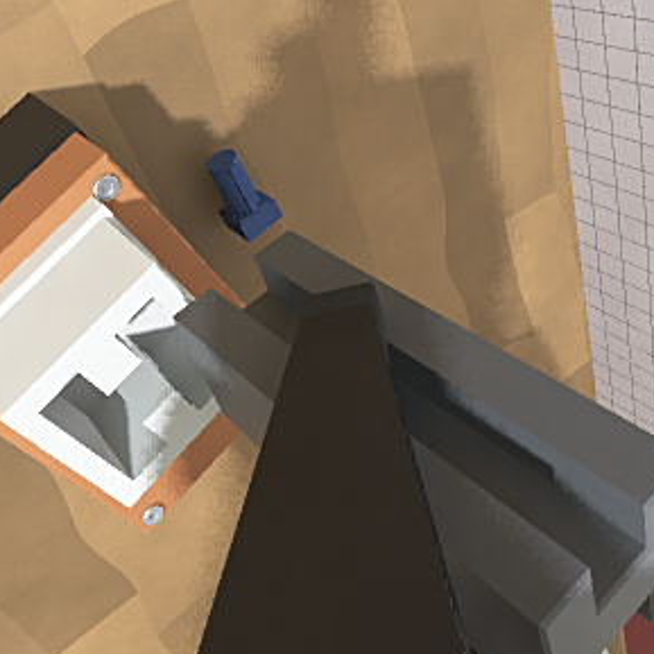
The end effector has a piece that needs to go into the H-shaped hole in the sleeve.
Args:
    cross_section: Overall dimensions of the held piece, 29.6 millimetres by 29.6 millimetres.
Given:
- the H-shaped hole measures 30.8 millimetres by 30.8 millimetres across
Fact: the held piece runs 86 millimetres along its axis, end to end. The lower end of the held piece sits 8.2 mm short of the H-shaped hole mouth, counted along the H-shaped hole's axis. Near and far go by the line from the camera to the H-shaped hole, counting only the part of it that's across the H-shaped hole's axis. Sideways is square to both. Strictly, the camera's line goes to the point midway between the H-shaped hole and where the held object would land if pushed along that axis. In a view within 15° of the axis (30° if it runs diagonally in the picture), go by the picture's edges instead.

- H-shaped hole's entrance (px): [142, 392]
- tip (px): [254, 322]
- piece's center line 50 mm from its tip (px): [429, 453]
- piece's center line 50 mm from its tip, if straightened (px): [417, 457]
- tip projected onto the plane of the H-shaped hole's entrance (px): [234, 306]
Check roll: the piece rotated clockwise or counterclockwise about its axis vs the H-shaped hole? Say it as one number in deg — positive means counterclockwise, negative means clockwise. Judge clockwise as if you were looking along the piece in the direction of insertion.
-14
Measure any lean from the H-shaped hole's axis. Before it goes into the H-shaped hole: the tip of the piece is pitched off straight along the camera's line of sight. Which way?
Toward the lens
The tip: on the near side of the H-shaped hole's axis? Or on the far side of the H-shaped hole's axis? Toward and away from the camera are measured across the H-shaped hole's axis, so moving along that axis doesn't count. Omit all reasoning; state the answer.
far side
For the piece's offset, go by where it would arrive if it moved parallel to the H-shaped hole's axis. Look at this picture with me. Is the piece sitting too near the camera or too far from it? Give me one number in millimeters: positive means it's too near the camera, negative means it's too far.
-1.5 mm
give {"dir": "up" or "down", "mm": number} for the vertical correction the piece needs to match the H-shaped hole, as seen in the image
{"dir": "down", "mm": 26.1}
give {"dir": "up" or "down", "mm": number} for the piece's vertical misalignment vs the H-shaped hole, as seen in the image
{"dir": "up", "mm": 26.1}
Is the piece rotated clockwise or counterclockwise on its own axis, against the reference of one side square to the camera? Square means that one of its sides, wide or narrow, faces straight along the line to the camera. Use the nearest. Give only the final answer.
clockwise
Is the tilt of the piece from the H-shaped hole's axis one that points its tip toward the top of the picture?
no
